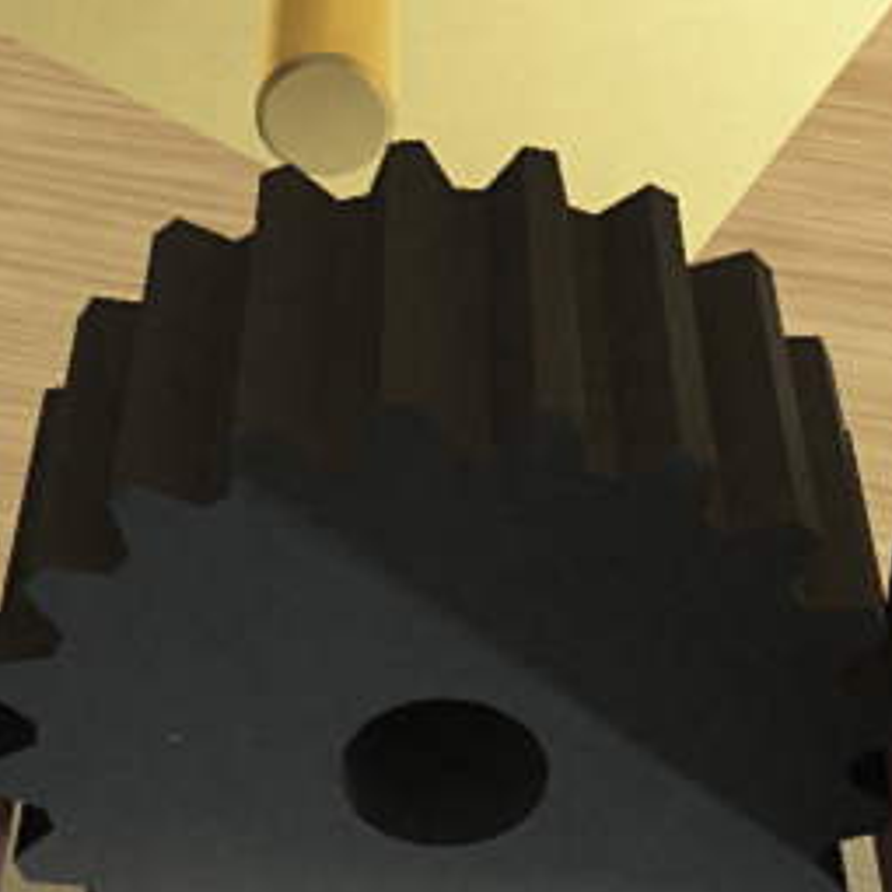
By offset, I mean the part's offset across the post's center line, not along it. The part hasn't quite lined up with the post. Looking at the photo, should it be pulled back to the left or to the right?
It should be pulled back to the left.

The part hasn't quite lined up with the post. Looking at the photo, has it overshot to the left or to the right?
It has overshot to the right.

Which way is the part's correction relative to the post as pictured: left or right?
Left
